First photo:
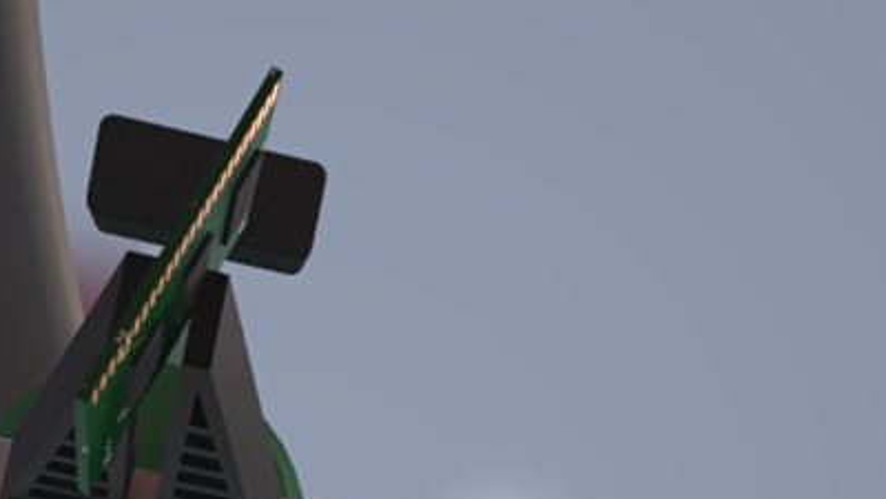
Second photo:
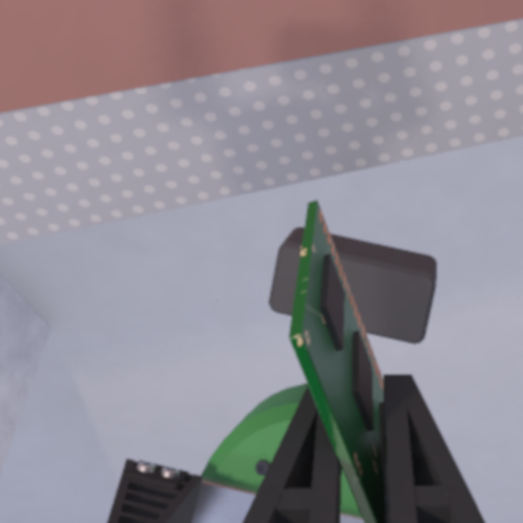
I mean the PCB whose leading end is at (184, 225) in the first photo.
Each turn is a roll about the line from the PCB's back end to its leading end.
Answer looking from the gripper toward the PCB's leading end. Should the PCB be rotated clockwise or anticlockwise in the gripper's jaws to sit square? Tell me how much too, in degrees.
17 degrees clockwise
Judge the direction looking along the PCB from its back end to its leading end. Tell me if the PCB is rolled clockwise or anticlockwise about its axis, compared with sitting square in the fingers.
anticlockwise
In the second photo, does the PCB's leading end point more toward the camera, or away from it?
away
